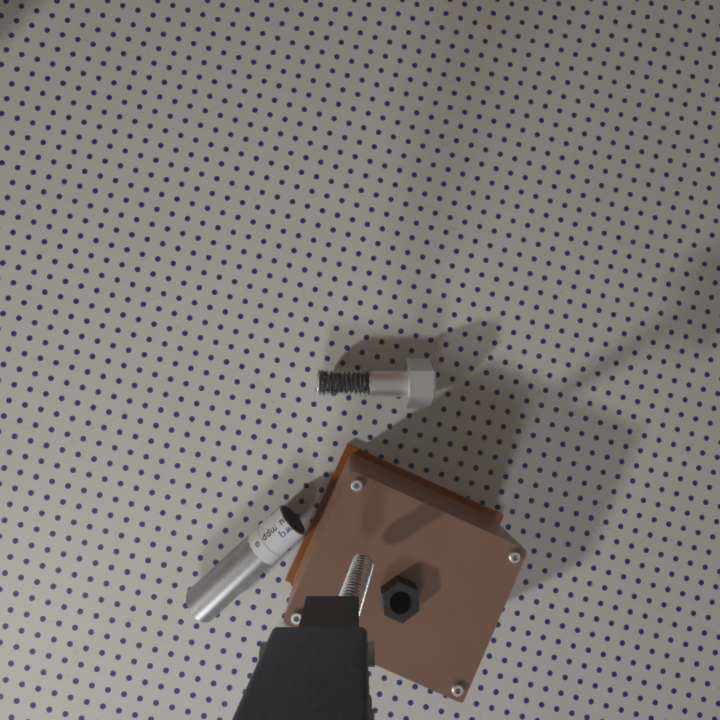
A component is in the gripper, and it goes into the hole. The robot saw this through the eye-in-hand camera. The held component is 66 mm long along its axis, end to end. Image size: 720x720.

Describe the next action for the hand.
Tilt the component's rear end 14.7° to the right and 5.1° toward the viewer, pivoting on its tip. Shift the component 0.014 m to the right and 0.023 m away from the viewer. Then slide it straight in.
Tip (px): (363, 562)
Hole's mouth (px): (400, 602)
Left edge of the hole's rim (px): (389, 604)
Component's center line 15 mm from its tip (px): (356, 582)
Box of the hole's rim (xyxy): [389, 591, 411, 614]
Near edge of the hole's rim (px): (398, 591)
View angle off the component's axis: 34.0°
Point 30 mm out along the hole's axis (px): (411, 646)
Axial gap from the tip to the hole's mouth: 0.002 m
